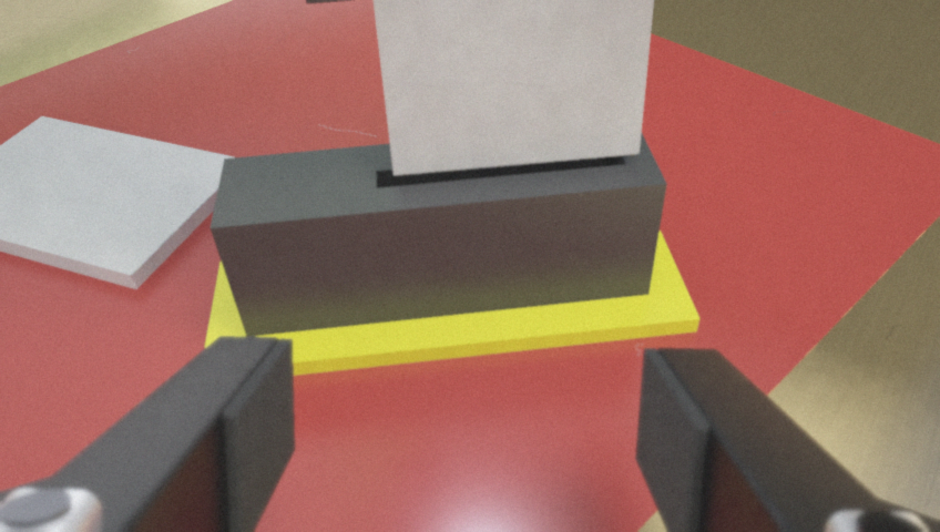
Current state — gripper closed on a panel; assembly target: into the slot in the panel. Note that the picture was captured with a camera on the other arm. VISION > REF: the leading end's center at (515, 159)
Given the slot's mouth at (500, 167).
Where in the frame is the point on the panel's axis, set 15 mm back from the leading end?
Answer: (514, 81)

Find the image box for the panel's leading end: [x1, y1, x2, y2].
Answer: [393, 143, 639, 176]

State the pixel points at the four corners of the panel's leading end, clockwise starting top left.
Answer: (393, 164), (632, 143), (639, 154), (393, 176)

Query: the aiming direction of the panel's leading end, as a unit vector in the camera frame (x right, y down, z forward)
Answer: [0.04, 0.79, 0.61]

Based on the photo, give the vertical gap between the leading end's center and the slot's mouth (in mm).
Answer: 1.8

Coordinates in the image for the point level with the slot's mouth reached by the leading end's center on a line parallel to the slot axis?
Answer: (515, 167)

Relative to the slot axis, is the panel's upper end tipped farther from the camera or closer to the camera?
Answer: Farther

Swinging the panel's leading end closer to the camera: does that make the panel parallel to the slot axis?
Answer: No

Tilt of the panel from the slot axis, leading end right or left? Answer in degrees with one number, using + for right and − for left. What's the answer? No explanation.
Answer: 1

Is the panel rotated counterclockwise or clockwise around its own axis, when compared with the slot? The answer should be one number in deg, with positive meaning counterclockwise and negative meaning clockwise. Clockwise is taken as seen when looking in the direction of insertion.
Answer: -1

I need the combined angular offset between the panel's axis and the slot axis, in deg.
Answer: 5
